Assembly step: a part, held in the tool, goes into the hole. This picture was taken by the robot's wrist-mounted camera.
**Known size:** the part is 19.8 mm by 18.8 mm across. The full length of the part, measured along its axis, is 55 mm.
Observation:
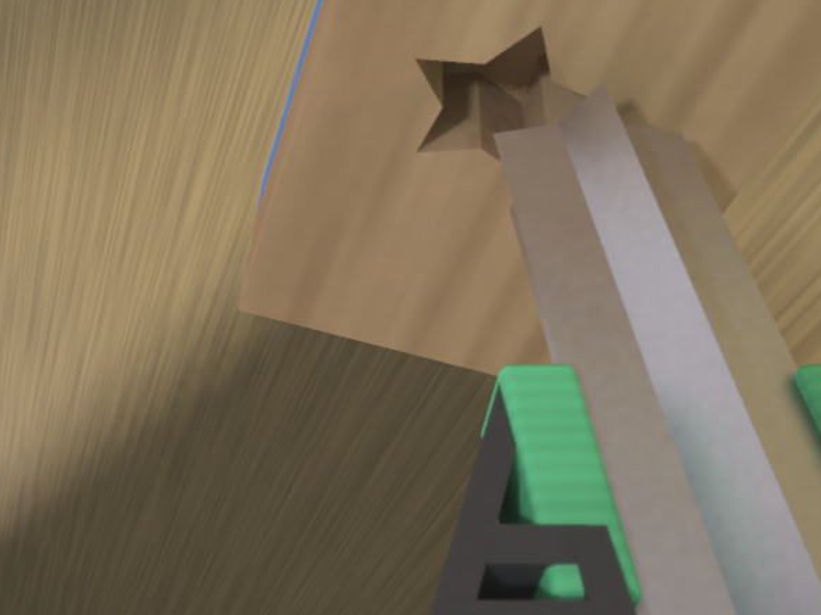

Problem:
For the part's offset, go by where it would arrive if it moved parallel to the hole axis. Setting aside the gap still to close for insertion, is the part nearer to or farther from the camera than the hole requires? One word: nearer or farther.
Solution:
farther
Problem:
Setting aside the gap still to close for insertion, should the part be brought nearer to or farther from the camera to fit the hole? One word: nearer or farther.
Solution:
nearer
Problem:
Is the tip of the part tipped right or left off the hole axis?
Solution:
left
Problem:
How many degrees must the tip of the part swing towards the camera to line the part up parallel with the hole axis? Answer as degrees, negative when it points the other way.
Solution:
-4
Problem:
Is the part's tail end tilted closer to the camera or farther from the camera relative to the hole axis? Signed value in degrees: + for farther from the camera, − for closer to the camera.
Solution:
4
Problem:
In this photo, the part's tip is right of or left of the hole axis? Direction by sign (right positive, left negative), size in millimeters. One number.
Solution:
7.7
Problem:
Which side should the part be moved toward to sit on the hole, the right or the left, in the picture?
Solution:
left
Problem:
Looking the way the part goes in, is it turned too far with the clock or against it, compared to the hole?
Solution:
Against it
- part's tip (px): [580, 155]
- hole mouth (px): [501, 107]
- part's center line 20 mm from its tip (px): [637, 307]
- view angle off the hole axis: 39°
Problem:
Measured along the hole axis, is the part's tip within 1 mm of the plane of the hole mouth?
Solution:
no
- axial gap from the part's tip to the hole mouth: 6.8 mm
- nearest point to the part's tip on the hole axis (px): [504, 147]
